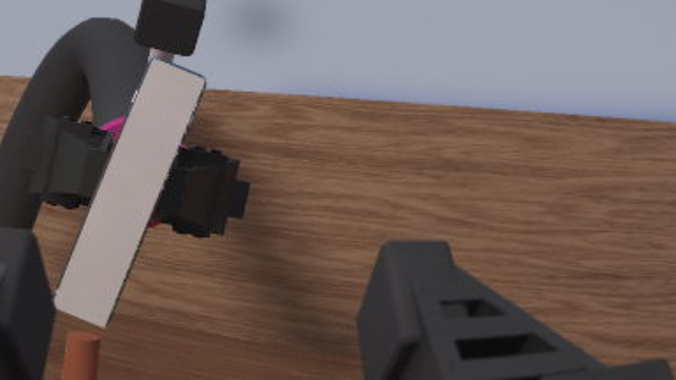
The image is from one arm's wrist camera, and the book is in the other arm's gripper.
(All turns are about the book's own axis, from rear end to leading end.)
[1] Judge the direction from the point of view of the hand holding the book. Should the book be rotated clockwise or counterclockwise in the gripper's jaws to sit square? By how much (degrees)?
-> Clockwise, 10°

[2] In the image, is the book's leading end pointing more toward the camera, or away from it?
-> Toward

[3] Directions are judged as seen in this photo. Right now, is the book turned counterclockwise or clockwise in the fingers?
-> Clockwise

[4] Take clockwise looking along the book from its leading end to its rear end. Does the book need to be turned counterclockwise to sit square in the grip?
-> Yes

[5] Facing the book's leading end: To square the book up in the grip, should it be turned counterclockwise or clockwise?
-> Counterclockwise
